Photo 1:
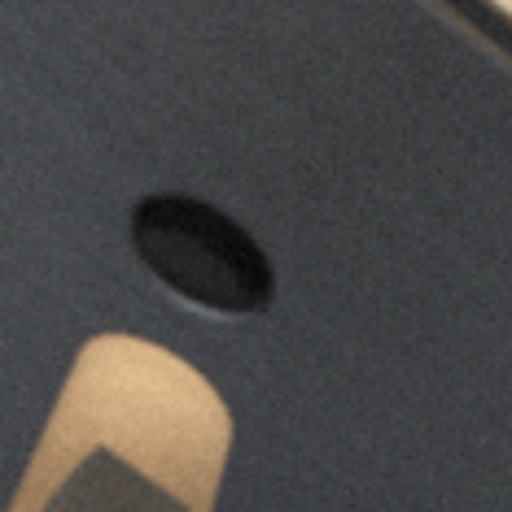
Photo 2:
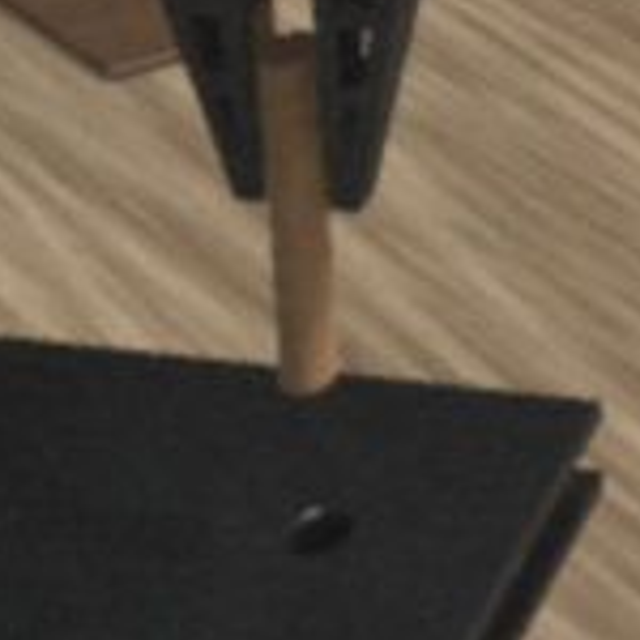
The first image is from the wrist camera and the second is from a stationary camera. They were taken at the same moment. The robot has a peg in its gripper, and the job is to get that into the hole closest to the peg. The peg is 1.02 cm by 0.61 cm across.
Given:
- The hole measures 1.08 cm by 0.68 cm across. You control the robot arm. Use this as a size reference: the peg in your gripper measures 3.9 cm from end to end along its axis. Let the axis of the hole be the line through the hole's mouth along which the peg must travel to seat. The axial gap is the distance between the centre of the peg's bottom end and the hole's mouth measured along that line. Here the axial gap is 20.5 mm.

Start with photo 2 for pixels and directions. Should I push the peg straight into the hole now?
Yes. It's lined up and straight, so guide it straight in.
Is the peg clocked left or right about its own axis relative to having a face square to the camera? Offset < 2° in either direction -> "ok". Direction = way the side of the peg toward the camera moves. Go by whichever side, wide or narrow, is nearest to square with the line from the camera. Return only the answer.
left
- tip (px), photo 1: (154, 399)
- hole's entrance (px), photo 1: (200, 257)
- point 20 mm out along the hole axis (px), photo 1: (152, 395)
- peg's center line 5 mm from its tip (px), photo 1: (140, 439)
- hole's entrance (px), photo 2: (320, 531)
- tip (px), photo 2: (309, 374)
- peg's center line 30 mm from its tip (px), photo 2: (294, 124)
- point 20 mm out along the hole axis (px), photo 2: (308, 377)
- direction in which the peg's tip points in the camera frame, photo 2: [0.02, 0.81, 0.59]
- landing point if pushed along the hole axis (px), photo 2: (321, 532)
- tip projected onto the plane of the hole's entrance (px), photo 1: (202, 257)
